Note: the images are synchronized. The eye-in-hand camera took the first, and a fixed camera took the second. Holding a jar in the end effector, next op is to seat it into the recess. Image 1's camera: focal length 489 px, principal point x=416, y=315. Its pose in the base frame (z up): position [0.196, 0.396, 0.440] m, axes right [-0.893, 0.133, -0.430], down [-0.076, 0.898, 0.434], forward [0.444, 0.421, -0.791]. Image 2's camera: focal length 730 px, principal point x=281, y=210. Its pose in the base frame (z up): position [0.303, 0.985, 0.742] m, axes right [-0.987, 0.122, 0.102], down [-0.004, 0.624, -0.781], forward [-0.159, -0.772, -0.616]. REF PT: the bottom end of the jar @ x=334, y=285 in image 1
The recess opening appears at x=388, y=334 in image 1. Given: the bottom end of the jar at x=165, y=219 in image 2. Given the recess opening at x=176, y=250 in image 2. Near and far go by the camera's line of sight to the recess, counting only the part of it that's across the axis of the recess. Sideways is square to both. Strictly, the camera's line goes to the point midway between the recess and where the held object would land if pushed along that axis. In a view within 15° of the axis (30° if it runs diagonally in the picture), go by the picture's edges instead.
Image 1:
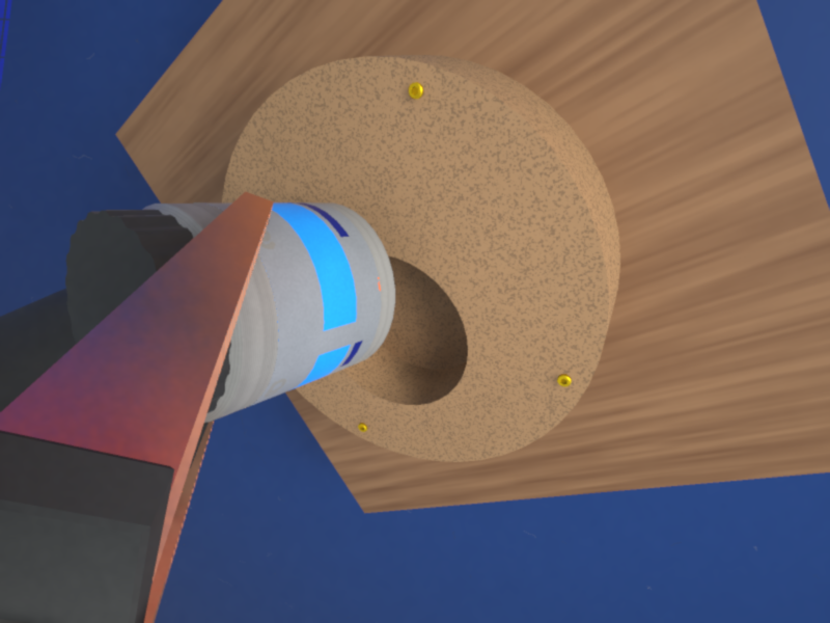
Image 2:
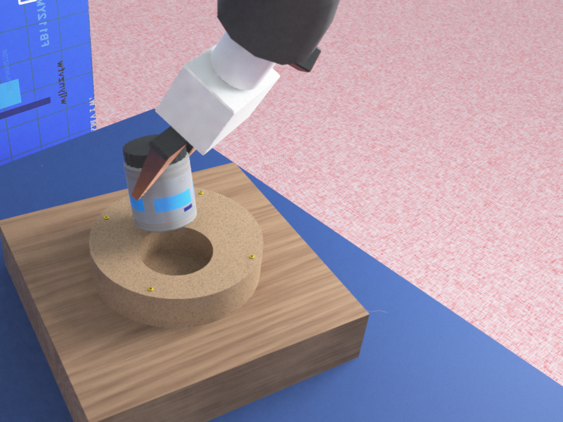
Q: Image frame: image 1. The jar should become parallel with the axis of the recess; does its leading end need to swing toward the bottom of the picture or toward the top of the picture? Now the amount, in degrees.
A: up, 16 degrees
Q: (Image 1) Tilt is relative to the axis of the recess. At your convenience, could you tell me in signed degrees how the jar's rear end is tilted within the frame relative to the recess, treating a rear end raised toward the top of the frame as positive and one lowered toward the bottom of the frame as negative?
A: +16°
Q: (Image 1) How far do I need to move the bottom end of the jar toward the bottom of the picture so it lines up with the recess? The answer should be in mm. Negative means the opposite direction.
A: 27.1
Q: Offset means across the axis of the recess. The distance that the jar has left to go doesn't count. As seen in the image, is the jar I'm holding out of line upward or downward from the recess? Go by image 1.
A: upward
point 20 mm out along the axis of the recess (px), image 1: x=362, y=360
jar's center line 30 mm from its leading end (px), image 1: x=266, y=298
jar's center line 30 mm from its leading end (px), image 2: x=161, y=189
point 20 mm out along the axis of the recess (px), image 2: x=176, y=233
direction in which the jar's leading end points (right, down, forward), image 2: [0.07, 0.90, 0.43]
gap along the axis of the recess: 14.5 mm
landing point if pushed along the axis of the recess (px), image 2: x=165, y=231
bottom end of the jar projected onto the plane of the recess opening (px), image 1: x=355, y=270
